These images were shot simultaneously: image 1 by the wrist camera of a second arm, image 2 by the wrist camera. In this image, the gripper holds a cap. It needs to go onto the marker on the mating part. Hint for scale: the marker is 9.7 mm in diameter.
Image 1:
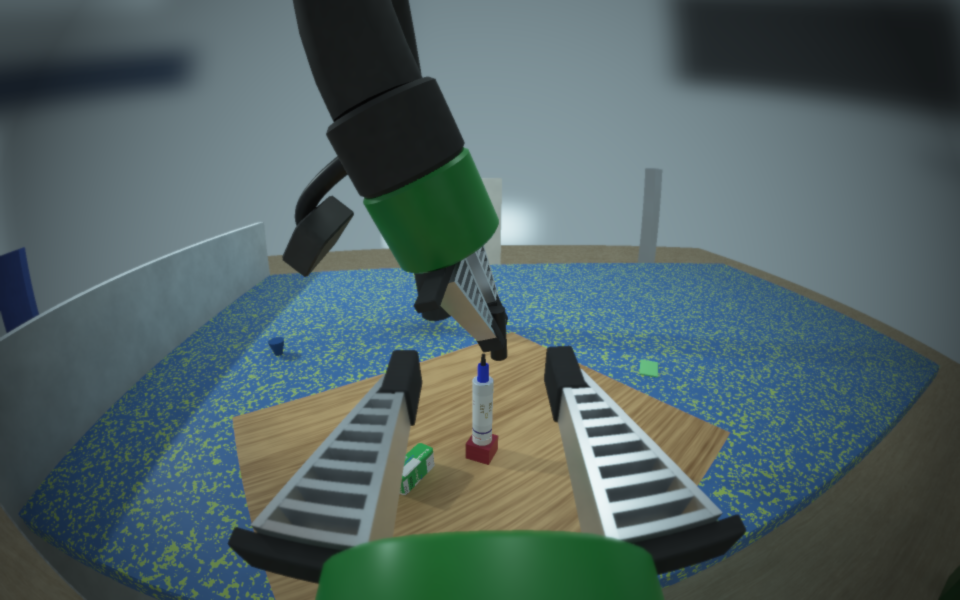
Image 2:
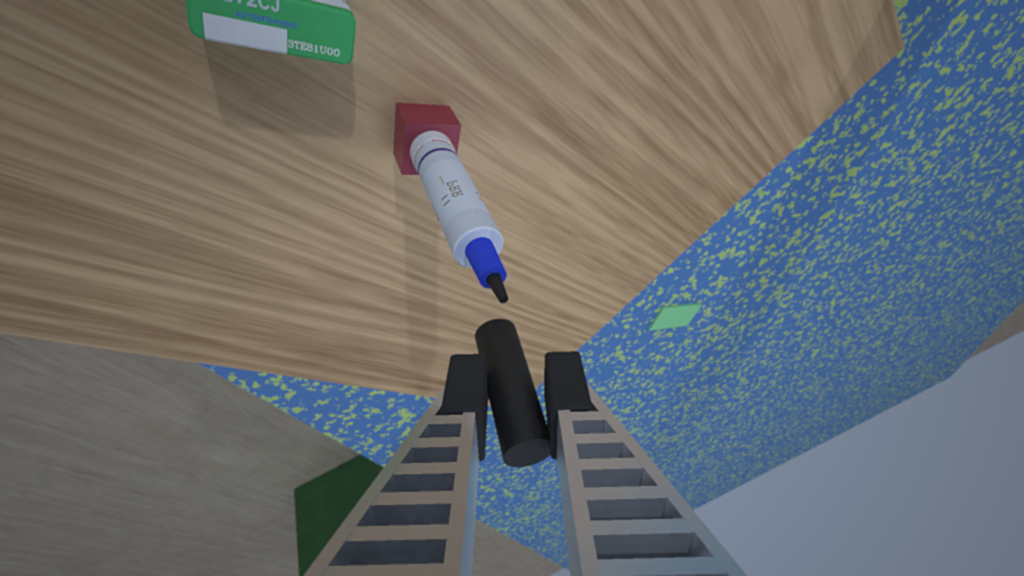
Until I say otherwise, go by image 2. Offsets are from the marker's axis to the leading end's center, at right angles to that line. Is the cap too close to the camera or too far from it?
Too far

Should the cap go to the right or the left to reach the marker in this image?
The right

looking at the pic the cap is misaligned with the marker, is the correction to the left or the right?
to the right

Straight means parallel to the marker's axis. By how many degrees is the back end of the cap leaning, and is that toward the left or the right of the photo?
6°, toward the left.

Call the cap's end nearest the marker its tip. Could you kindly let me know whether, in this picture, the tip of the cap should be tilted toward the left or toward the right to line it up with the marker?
The tip should be tilted toward the left.

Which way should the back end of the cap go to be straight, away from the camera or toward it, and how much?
Away from the camera, 6 degrees.

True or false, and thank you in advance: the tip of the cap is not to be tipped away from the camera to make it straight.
True

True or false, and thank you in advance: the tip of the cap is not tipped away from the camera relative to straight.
False
